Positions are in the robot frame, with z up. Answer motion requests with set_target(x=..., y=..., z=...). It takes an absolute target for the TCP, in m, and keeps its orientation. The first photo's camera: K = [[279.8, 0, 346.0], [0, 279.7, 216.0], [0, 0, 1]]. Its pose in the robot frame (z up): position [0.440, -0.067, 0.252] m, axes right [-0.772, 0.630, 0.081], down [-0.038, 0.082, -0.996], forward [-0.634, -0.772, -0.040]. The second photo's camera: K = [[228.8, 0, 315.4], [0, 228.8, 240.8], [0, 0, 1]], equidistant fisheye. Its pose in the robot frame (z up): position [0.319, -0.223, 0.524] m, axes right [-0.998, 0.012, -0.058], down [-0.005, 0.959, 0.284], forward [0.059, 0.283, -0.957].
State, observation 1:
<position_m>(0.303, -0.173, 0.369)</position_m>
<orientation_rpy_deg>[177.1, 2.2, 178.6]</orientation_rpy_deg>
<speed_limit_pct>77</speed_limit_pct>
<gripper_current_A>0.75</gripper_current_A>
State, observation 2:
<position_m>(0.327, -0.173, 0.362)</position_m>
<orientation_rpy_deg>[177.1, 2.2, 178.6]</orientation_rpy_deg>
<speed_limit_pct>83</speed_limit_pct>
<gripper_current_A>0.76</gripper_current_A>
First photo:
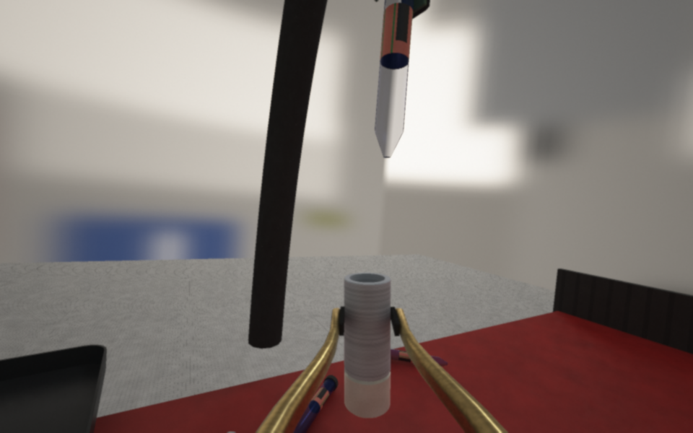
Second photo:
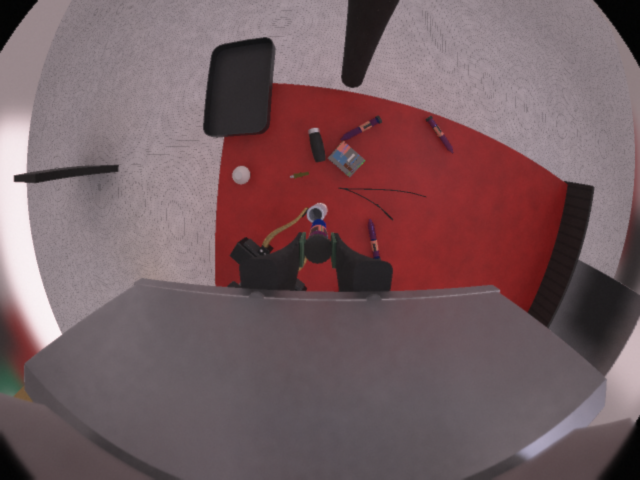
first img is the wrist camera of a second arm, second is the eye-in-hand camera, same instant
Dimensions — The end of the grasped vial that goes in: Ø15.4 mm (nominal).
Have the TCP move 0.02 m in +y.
set_target(x=0.327, y=-0.153, z=0.362)
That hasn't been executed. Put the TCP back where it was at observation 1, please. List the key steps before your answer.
Now at (0.327, -0.173, 0.362)
Move by (-0.024, 0.000, 0.007)
x: 0.327 - 0.024 = 0.303
y: -0.173 + 0.000 = -0.173
z: 0.362 + 0.007 = 0.369
So: set_target(x=0.303, y=-0.173, z=0.369)
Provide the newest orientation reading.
[177.1, 2.2, 178.6]
